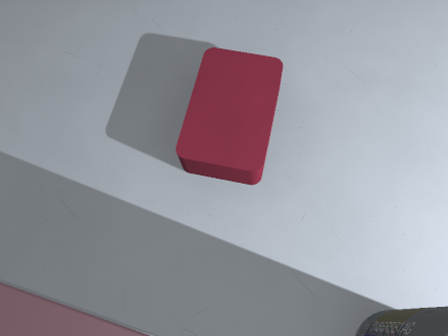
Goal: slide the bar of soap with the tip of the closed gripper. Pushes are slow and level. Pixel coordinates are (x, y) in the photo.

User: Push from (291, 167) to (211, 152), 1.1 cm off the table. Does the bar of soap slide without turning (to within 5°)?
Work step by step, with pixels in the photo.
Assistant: In the photo, it goes mostly left.
The center of mass is at (232, 114).
The push's line passes below the center of mass.
Pushing left, below the center of mass, turns it clockwise.
Answer: No
